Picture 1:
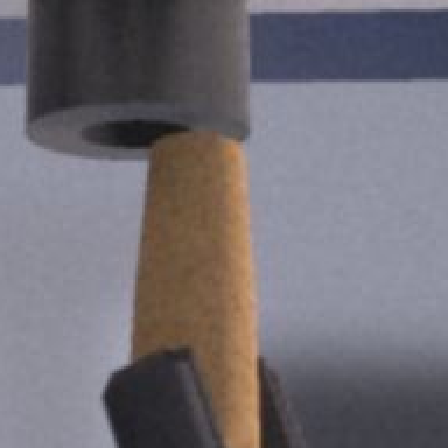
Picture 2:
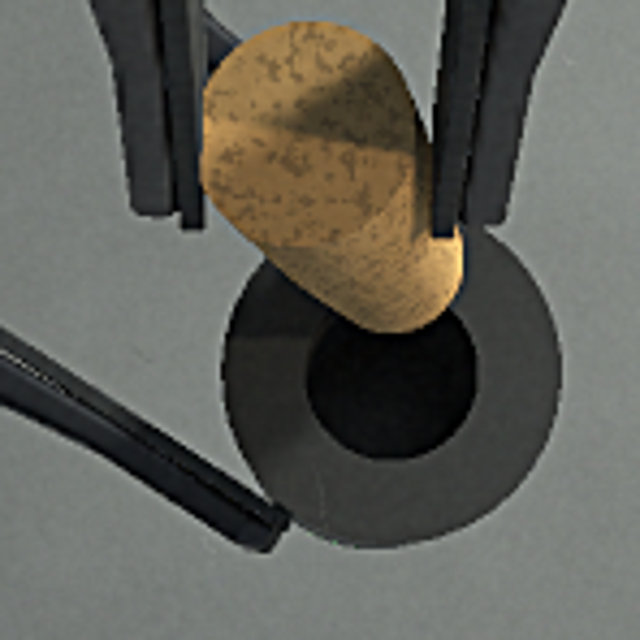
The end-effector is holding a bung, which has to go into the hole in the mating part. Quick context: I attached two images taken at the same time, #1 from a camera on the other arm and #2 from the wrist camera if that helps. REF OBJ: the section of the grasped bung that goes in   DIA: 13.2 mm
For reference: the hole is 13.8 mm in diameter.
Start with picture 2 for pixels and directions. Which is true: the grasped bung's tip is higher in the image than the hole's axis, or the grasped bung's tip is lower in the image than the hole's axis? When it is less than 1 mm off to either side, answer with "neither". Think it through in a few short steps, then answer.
Tip at (393, 263), hole at (391, 373)
Gap along the axis ≈ 3.4 mm
Pushed straight in, it lands at (391, 269)
Its miss has a component of 104.2 px toward the top of the picture
Scale that way ≈ 12.84 px/mm
Offset = 104.2 / 12.84 = 8.1 mm
Answer: Higher
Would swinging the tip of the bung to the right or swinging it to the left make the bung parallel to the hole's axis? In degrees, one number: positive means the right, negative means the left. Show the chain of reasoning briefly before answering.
Tip at (393, 263)
30 mm back along its center line: (317, 153)
If it were straight, that would be at (412, 194)
The difference has a component of 95.0 px to the left
At about 15.85 px/mm, that's 95.0 / 15.85 = 6.0 mm
Its back end leans asin(6.0 / 30) = 12° that way, so its tip points to the right
Answer: -12
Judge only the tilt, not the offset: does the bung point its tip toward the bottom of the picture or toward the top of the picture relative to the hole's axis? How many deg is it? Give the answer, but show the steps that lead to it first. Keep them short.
Tip at (393, 263)
30 mm back along its center line: (317, 153)
If it were straight, that would be at (412, 194)
The difference has a component of 42.5 px toward the top of the picture
At about 16.05 px/mm, that's 42.5 / 16.05 = 2.6 mm
Its back end leans asin(2.6 / 30) = 5° that way, so its tip points toward the bottom of the picture
Answer: Down, 5°
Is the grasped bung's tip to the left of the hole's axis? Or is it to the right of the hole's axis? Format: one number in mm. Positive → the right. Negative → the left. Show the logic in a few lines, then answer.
Tip at (393, 263), hole at (391, 373)
Gap along the axis ≈ 3.4 mm
Pushed straight in, it lands at (391, 269)
Its miss has a component of 0.1 px to the right
Scale that way ≈ 12.72 px/mm
Offset = 0.1 / 12.72 = 0.0 mm
Answer: 0.0
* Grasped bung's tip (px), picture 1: (196, 153)
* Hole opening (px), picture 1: (137, 135)
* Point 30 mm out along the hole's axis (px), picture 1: (137, 389)
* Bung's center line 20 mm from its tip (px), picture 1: (193, 319)
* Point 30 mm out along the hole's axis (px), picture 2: (409, 330)
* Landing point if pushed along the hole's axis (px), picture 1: (196, 125)
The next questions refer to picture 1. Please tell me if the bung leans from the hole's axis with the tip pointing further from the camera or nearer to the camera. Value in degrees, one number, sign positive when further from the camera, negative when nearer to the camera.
13
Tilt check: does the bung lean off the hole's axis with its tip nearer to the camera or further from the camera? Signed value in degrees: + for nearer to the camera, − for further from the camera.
-13
